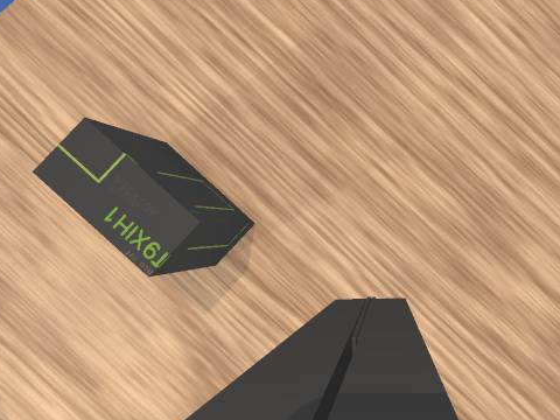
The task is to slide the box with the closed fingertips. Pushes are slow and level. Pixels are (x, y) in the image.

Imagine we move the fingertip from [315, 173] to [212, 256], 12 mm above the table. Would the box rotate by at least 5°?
Yes.

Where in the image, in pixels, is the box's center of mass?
[158, 201]

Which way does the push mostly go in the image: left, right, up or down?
left
